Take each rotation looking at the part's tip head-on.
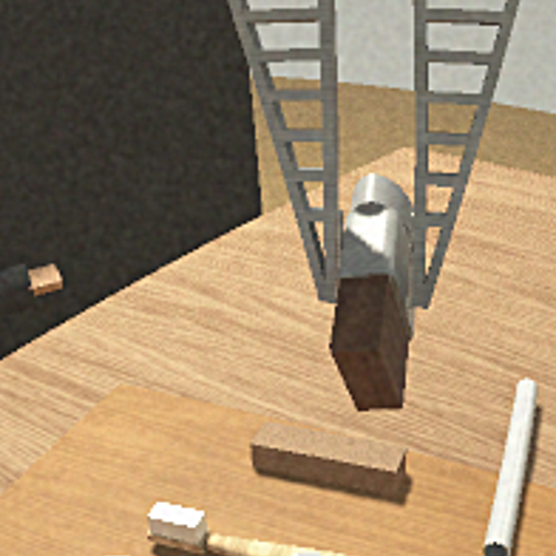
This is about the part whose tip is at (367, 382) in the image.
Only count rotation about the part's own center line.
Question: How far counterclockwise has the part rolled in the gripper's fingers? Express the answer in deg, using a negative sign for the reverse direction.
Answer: 11
